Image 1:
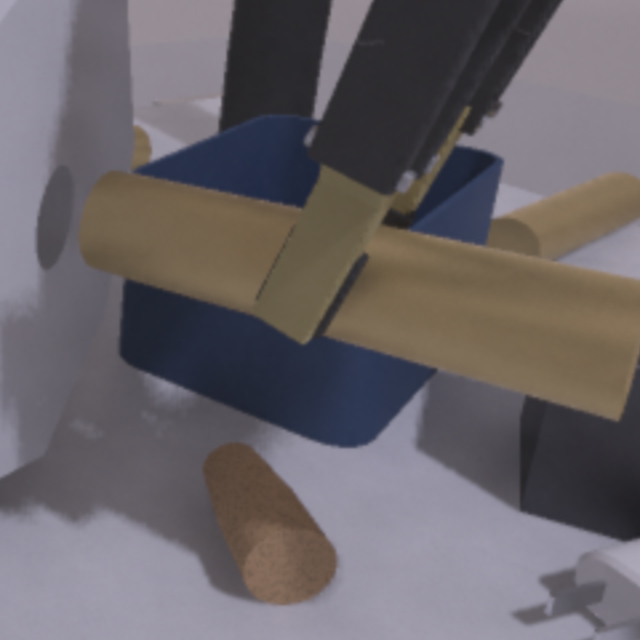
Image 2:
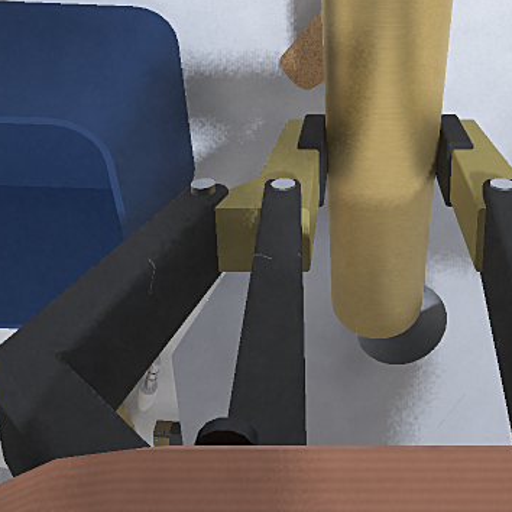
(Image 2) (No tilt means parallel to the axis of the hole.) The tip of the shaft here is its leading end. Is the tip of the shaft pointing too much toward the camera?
No
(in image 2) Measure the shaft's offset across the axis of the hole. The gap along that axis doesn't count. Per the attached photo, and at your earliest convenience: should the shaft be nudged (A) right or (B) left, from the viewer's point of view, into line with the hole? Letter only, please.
A
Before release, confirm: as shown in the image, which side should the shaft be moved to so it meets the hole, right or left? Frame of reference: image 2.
Right
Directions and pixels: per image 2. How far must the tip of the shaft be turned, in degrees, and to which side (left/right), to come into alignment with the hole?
13 degrees, right
